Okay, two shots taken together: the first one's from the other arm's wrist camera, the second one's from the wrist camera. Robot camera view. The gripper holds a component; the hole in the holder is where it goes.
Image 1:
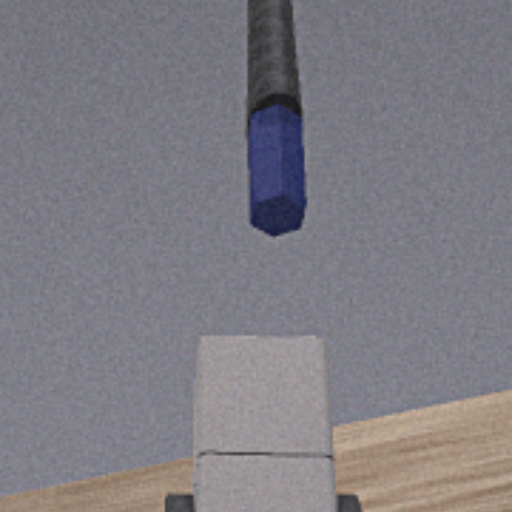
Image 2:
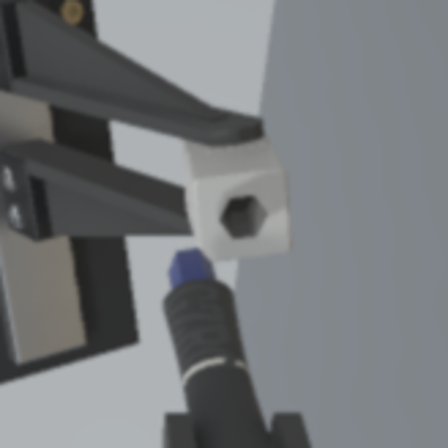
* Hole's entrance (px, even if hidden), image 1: [257, 378]
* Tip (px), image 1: [278, 216]
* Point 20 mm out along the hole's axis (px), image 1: [253, 233]
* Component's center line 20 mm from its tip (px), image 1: [272, 83]
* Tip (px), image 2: [190, 267]
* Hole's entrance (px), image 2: [243, 217]
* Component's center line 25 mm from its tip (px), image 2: [206, 338]
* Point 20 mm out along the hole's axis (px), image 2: [261, 263]
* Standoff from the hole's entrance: 13.4 mm
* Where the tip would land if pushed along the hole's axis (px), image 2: [182, 236]
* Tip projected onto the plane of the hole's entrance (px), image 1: [282, 318]

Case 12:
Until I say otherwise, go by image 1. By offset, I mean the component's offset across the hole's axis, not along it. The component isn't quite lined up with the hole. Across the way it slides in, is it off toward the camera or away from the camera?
toward

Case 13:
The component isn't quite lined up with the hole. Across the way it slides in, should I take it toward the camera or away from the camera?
away
